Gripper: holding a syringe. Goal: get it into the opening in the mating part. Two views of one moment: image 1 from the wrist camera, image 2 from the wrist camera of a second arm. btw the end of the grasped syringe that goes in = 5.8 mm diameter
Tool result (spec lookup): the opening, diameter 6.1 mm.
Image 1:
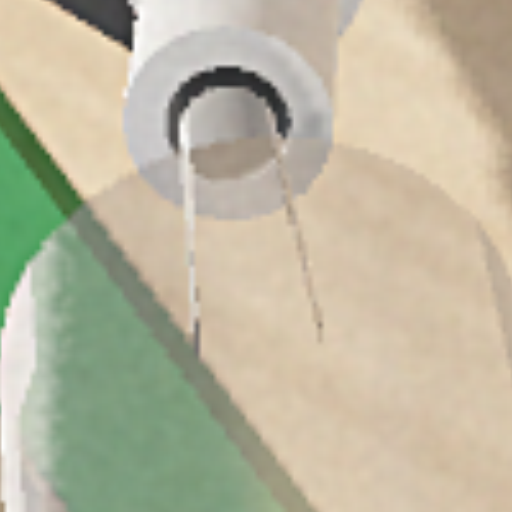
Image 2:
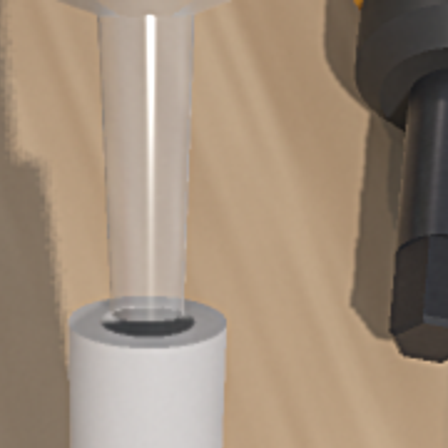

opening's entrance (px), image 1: (228,125)
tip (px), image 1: (227,129)
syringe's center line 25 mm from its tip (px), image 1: (271,429)
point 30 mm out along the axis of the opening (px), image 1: (193,459)
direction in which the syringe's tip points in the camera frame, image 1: [-0.09, -0.70, 0.71]
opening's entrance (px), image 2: (147,321)
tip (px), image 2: (147,314)
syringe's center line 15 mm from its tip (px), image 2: (146,63)
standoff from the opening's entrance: 0.5 mm
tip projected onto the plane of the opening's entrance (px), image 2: (147,321)
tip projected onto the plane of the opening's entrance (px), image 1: (228,125)

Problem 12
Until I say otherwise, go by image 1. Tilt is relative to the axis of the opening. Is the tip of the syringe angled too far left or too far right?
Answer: Too far left

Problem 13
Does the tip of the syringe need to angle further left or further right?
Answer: Further right

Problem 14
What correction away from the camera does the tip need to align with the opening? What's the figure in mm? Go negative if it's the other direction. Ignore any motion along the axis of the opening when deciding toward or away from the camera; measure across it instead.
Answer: 0.0

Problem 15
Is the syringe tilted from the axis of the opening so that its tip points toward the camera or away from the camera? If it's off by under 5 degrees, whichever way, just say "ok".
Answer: ok

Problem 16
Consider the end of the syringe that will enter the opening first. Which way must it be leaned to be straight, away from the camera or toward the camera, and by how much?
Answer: Away from the camera, 2°
